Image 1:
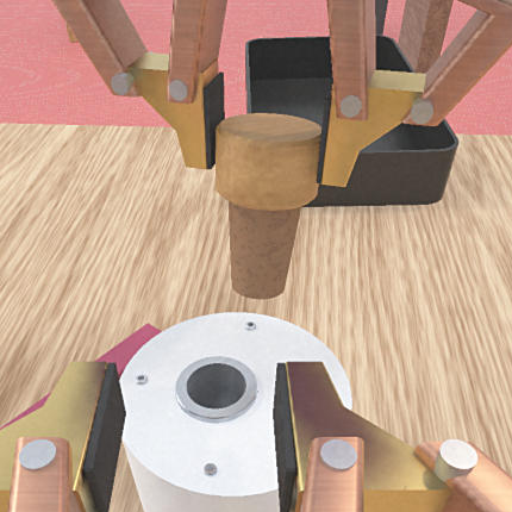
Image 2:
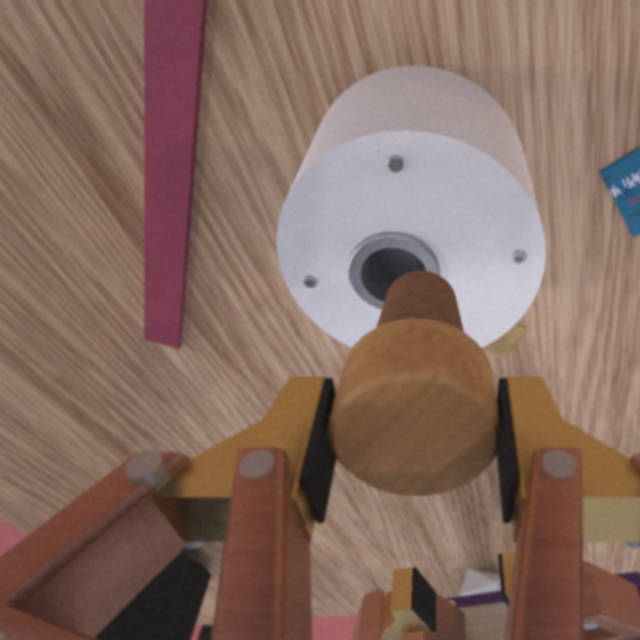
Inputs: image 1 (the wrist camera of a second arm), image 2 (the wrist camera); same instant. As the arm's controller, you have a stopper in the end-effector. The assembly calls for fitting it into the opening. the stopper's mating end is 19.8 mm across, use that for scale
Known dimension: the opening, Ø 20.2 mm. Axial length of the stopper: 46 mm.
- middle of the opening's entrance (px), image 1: (216, 385)
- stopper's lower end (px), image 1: (258, 285)
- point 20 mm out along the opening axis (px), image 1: (213, 343)
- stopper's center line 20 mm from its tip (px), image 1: (263, 223)
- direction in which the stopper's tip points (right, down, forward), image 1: [-0.04, 0.78, 0.63]
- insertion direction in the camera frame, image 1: [0.03, 0.68, 0.73]
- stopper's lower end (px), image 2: (421, 303)
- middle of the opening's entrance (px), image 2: (394, 277)
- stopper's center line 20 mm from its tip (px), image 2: (419, 352)
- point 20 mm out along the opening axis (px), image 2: (389, 320)
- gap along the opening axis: 32.6 mm
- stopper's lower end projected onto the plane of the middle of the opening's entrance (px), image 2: (425, 229)
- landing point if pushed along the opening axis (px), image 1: (256, 358)

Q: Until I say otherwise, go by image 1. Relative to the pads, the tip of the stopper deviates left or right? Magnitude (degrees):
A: 1.0° left

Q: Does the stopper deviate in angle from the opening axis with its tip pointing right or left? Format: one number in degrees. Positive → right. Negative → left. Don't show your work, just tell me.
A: -3.7

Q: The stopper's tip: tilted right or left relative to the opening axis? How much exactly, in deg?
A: 3.7° left

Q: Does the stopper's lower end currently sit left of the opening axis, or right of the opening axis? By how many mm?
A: 14.2 mm right

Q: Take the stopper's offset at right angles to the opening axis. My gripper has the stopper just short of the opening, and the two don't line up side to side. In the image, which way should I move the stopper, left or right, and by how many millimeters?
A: Left, 14.2 mm

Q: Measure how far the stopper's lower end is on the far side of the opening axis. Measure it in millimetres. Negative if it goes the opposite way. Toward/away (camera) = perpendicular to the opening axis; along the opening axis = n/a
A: 12.0

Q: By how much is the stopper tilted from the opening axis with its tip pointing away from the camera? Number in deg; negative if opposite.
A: -8.4

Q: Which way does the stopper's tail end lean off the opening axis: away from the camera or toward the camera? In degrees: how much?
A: 8.4° away

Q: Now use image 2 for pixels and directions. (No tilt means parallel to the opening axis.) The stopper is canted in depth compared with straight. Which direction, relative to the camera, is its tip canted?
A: Away from the camera

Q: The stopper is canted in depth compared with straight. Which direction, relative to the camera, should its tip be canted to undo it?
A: Toward the camera
